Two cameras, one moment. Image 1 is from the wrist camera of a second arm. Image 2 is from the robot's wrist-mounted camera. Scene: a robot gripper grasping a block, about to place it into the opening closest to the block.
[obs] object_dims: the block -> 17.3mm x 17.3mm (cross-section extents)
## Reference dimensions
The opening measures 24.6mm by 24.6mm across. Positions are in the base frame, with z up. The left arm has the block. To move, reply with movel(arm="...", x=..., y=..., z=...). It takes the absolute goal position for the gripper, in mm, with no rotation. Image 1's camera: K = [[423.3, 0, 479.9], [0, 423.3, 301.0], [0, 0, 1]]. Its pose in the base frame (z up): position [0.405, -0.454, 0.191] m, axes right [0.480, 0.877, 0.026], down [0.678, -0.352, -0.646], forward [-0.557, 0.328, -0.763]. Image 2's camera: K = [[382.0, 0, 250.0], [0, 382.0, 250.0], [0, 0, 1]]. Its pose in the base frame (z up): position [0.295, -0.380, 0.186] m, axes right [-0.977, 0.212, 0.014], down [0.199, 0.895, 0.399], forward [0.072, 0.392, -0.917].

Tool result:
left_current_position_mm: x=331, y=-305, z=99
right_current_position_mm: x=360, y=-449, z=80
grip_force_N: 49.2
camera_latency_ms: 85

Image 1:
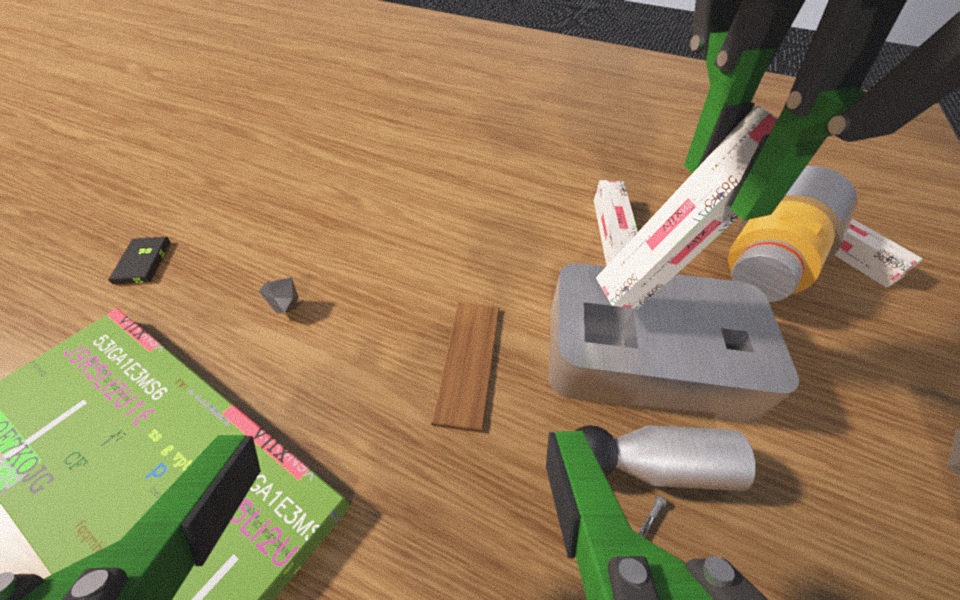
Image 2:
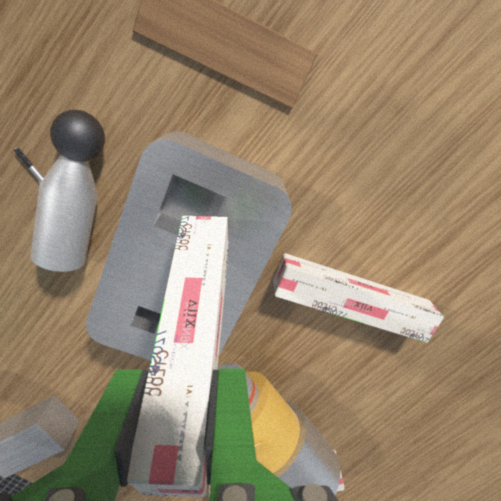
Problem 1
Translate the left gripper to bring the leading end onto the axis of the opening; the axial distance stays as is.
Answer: movel(arm="left", x=338, y=-311, z=99)
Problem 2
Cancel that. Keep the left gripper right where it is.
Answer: movel(arm="left", x=331, y=-305, z=99)
